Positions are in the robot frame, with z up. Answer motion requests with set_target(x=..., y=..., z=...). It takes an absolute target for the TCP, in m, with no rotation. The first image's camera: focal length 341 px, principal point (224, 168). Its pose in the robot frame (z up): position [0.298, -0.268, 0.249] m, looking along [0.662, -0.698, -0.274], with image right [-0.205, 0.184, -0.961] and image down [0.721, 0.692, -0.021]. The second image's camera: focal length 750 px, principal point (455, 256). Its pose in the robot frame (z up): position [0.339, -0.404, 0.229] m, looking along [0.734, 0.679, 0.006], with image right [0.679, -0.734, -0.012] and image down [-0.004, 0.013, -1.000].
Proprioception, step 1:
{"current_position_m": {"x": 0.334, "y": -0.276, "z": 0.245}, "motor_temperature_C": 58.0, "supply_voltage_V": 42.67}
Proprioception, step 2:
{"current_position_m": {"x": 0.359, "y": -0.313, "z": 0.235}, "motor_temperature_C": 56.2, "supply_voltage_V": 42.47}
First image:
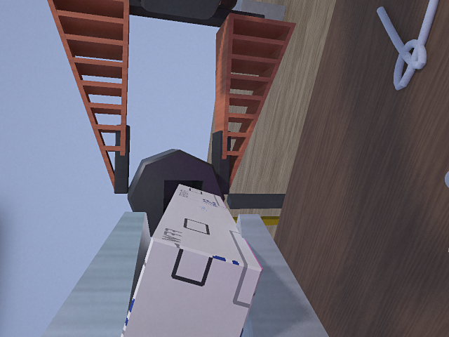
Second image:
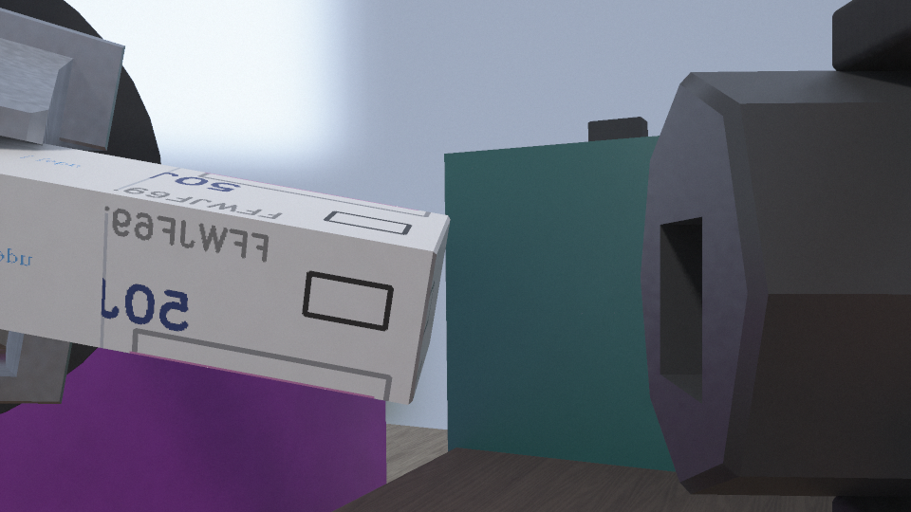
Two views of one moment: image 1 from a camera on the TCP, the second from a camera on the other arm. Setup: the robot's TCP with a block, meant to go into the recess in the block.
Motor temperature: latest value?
56.2 C

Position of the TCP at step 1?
{"x": 0.334, "y": -0.276, "z": 0.245}

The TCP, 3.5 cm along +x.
set_target(x=0.394, y=-0.313, z=0.235)
